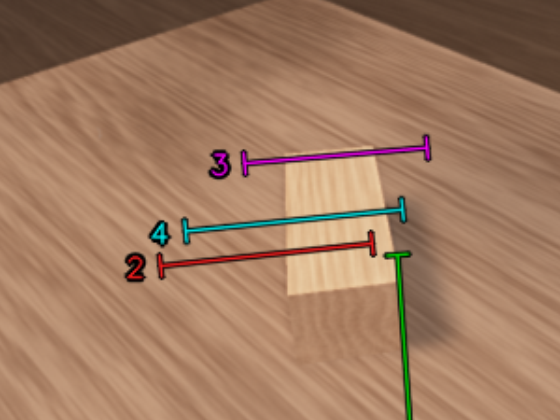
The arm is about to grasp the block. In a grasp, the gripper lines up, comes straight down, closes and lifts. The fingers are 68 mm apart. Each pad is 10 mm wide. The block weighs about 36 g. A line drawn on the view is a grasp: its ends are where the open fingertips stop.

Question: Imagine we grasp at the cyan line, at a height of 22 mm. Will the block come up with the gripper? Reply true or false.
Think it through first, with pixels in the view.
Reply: Open fingertips: (185, 231) and (402, 209)
Way in: clear.
The fingers overlap it by 5 mm from their tips.
Width at the pads: 30 mm
Once gripped, the pads press on it head-on.
Weight: about 36 g
Center of mass: (338, 244), 4 mm horizontally from the middle of where it's gripped
The pads can hold that.
Answer: true
